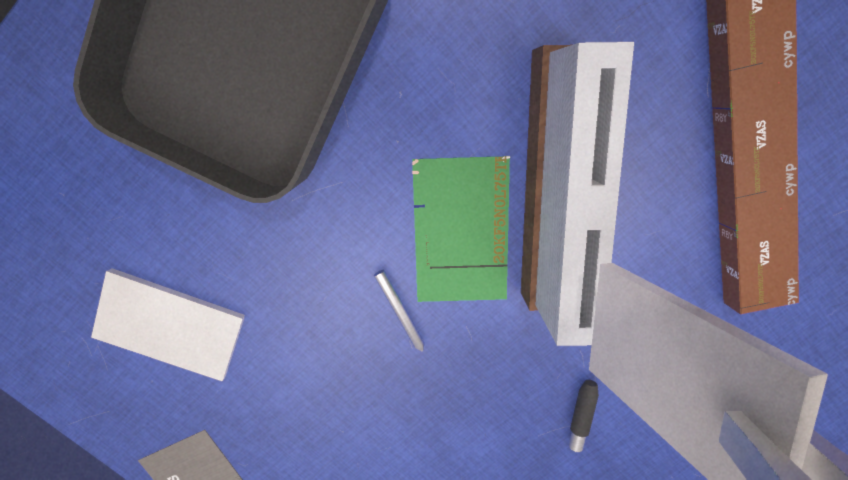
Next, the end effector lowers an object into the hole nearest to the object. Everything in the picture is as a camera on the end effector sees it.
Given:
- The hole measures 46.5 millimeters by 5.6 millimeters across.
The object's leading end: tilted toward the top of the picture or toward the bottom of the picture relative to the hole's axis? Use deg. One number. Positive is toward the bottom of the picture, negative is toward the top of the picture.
+1
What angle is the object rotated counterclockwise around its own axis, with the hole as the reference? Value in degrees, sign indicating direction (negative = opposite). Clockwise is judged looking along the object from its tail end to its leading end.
-1
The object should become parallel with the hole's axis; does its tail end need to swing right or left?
Left
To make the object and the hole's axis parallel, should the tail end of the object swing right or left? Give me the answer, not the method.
Left
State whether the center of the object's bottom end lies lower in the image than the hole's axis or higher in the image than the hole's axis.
Lower
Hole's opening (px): (589, 280)
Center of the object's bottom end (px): (599, 317)
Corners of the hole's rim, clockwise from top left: (587, 230), (600, 230), (591, 327), (579, 328)
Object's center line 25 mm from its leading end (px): (641, 347)
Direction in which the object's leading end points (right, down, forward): [-0.25, -0.27, 0.93]
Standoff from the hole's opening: 23.3 mm
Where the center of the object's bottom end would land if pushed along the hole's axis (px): (581, 294)
